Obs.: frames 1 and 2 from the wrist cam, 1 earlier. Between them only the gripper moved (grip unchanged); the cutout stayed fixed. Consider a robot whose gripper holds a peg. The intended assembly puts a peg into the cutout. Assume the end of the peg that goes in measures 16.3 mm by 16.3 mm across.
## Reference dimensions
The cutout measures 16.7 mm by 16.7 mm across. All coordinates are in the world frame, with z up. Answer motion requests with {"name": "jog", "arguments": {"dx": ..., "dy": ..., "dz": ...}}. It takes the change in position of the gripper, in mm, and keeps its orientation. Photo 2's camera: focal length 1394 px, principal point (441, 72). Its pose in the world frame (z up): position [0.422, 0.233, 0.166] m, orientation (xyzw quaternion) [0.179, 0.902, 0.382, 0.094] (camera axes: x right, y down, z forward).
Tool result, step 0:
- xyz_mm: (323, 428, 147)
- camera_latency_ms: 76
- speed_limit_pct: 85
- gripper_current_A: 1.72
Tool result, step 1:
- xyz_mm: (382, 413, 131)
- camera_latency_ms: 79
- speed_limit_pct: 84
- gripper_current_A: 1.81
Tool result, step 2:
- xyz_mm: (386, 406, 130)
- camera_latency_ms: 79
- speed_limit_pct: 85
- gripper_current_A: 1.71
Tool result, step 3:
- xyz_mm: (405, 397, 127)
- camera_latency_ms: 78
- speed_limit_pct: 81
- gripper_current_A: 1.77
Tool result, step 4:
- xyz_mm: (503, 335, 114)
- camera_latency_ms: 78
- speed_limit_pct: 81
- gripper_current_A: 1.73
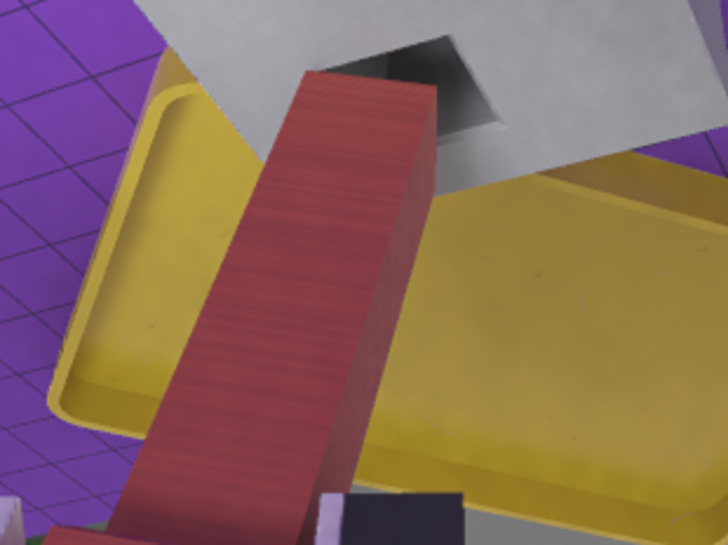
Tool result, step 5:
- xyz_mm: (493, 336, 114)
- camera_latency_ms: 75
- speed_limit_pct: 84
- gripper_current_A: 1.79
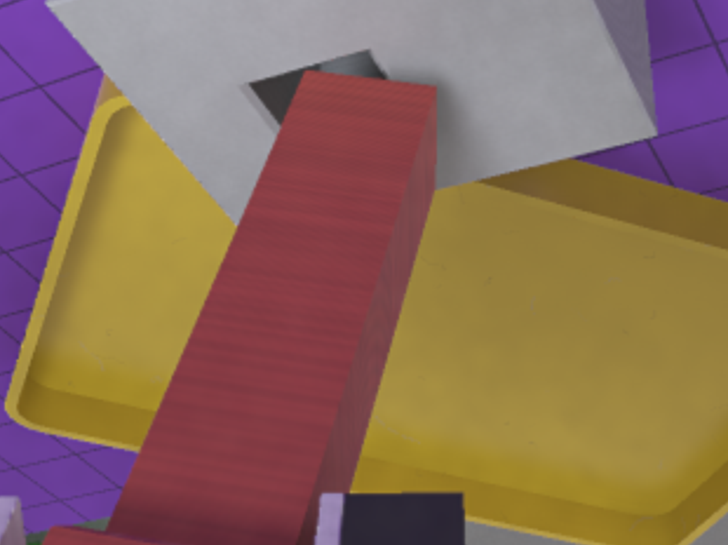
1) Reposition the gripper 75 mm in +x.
{"name": "jog", "arguments": {"dx": 75, "dy": 0, "dz": 0}}
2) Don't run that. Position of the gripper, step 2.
(386, 406, 130)
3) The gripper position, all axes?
(493, 336, 114)
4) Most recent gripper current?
1.79 A
